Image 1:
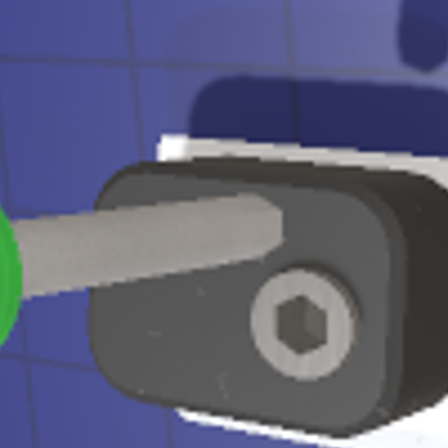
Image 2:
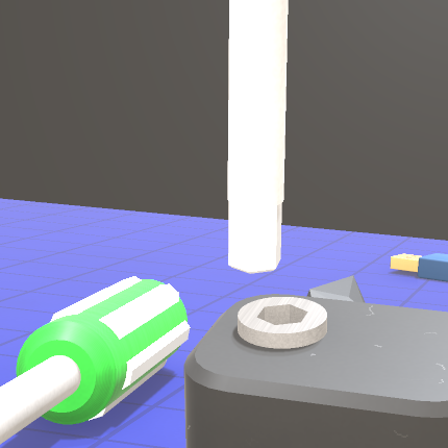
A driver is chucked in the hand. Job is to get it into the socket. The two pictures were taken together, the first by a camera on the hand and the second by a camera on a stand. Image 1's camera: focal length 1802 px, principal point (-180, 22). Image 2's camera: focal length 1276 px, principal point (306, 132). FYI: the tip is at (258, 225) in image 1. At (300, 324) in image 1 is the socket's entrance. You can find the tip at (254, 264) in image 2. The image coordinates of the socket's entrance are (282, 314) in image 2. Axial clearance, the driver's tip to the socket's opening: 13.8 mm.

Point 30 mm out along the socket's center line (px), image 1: (192, 352)
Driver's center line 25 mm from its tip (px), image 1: (157, 239)
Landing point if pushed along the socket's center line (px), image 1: (305, 218)
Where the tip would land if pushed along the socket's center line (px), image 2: (255, 352)
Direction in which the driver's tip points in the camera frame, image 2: [-0.03, 0.96, 0.28]
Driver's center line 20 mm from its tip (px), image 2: (256, 130)
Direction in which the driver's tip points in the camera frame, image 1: [0.65, 0.02, 0.76]

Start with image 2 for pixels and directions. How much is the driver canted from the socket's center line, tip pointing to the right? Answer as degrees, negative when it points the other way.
-1.3
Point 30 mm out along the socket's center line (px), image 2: (282, 130)
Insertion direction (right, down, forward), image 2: [0.00, 0.96, 0.28]

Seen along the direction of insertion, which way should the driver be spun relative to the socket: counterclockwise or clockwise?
It should be spun clockwise.

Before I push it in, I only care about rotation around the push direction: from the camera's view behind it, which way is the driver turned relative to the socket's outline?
Counterclockwise

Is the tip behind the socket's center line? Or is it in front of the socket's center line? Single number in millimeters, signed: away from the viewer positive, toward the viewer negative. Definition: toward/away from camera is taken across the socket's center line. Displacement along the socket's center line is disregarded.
-13.4

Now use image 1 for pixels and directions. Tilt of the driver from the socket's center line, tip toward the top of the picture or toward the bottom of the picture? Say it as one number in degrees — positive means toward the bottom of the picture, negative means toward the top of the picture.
0.4
